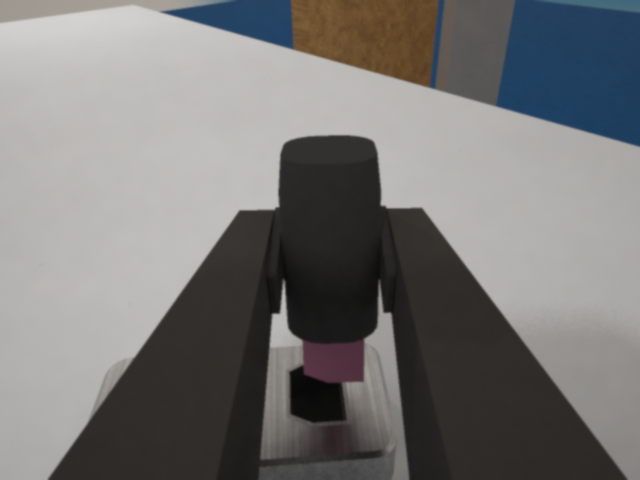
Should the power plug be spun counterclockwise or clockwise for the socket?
Counterclockwise

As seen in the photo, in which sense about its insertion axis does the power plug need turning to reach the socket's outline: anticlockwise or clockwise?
anticlockwise

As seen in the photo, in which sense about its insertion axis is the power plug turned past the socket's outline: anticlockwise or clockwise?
clockwise

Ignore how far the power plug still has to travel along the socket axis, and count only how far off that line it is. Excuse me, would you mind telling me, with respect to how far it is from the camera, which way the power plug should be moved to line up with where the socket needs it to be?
Farther from the camera

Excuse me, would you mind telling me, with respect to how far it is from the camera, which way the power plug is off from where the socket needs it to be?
Too near the camera

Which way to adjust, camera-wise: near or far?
Far.

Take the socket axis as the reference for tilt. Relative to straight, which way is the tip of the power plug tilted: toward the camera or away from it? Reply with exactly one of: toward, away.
toward

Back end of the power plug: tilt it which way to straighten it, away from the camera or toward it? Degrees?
Toward the camera, 9°

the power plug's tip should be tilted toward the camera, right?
no

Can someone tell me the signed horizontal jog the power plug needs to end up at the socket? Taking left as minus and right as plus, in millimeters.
-4 mm

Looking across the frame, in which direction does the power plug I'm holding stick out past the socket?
To the right.

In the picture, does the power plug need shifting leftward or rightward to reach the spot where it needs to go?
It needs shifting leftward.
